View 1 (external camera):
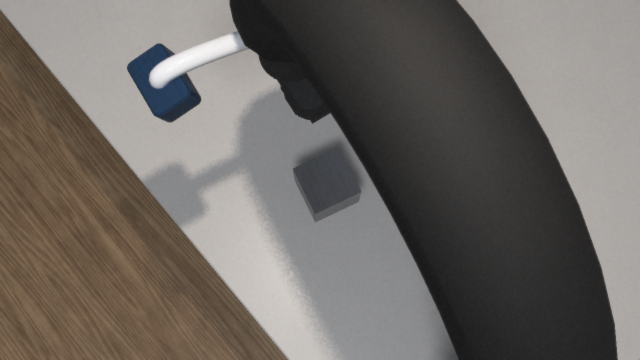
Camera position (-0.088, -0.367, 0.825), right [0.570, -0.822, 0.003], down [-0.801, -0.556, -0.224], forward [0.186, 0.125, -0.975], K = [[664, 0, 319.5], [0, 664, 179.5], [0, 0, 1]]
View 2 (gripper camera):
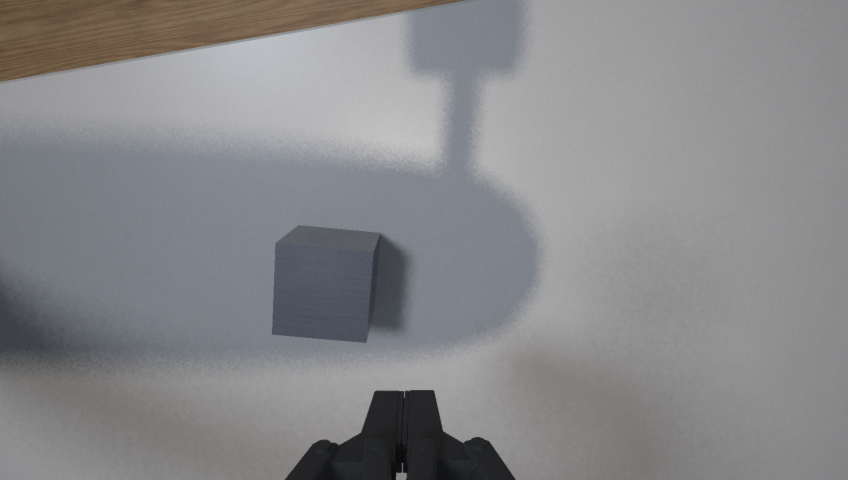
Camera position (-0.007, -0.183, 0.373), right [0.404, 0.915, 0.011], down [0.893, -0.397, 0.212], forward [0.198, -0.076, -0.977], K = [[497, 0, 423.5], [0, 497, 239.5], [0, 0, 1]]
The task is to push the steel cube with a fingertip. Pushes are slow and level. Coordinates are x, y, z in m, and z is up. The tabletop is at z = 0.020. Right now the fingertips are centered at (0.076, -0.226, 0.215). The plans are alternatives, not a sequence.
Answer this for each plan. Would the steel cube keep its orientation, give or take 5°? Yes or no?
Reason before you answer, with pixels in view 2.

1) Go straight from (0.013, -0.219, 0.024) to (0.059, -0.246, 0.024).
Center of mass: (330, 280)
Path: (382, 179) to (376, 253)
Looking along the push, its line passes 0.028 m left of the center of mass.
Pushing on the left turns it clockwise.
Answer: No

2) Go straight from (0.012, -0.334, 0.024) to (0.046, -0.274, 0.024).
Center of mass: (330, 280)
Path: (237, 244) to (333, 253)
Looking along the push, its line passes 0.012 m left of the center of mass.
Pushing on the left turns it clockwise.
Answer: No
